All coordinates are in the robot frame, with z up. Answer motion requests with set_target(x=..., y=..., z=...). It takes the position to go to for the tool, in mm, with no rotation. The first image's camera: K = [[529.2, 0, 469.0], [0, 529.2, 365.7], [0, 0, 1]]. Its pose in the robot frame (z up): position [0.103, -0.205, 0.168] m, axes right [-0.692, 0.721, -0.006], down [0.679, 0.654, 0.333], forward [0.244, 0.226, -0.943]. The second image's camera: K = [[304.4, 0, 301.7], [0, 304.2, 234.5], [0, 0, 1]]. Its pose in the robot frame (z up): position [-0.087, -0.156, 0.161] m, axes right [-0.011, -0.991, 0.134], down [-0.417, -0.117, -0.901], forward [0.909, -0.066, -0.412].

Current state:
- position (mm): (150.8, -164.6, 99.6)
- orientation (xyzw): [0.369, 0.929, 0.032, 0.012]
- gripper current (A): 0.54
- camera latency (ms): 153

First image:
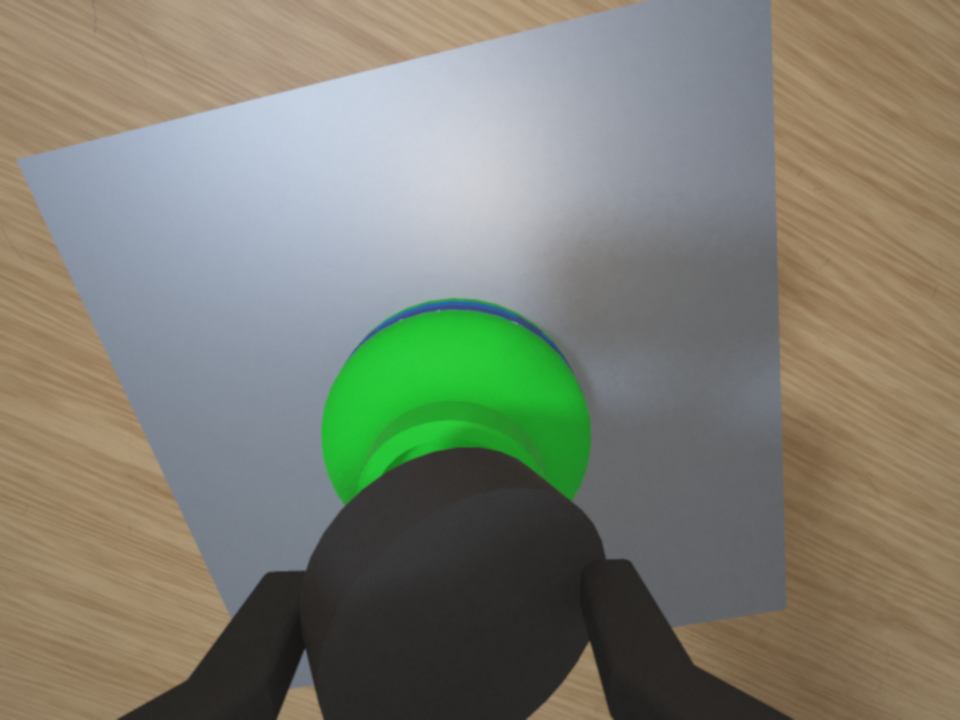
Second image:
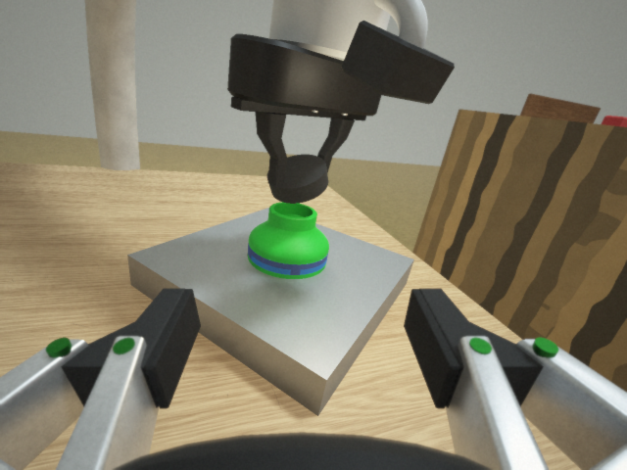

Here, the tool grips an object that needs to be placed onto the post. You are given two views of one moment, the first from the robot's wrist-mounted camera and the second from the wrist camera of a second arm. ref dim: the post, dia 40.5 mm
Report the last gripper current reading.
0.54 A

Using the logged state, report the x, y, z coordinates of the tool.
(150.8, -164.6, 99.6)

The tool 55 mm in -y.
set_target(x=150.8, y=-219.6, z=99.6)

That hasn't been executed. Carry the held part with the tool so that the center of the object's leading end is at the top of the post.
set_target(x=151.9, y=-162.2, z=77.9)
